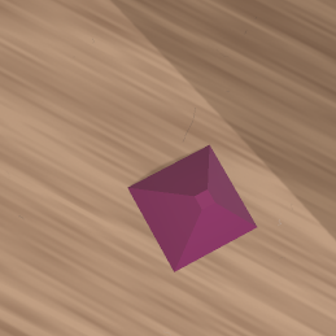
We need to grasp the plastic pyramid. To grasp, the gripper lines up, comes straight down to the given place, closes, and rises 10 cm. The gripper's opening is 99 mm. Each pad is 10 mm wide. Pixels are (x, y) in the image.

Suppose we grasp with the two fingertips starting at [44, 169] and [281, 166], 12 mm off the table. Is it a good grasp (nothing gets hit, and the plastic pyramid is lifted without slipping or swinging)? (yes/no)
no
